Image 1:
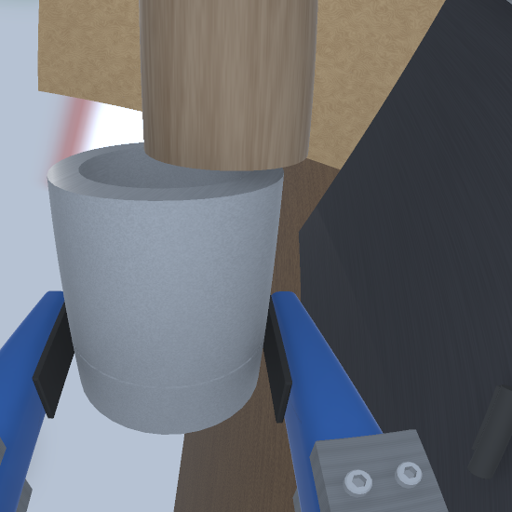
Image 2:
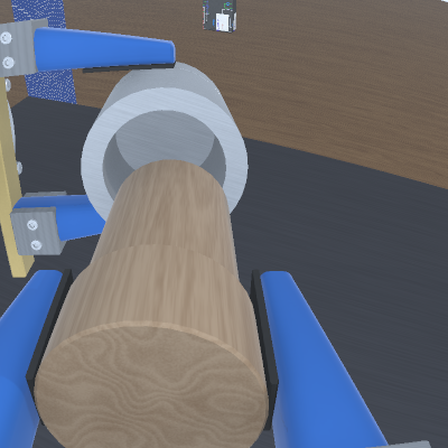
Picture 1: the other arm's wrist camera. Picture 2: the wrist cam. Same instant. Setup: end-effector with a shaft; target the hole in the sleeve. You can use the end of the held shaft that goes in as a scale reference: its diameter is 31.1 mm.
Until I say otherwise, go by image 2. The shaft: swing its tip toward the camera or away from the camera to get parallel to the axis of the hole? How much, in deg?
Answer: 1° toward
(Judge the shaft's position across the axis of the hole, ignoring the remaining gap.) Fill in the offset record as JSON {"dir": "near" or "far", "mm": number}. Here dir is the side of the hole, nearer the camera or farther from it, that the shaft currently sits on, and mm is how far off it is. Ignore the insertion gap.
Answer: {"dir": "far", "mm": 11.4}
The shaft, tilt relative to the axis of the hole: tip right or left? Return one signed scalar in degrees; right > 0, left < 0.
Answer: 3
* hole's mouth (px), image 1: [165, 162]
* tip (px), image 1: [226, 146]
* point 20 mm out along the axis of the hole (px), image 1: [165, 57]
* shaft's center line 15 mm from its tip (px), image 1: [227, 68]
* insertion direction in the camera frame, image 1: [-0.02, 0.88, 0.48]
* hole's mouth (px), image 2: [164, 170]
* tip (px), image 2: [171, 214]
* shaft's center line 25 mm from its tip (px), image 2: [165, 261]
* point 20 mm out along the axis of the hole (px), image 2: [163, 201]
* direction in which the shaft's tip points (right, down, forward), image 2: [-0.01, -0.45, 0.89]
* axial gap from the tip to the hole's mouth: 3.2 mm
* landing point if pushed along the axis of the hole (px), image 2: [171, 209]
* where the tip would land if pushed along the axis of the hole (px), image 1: [225, 162]
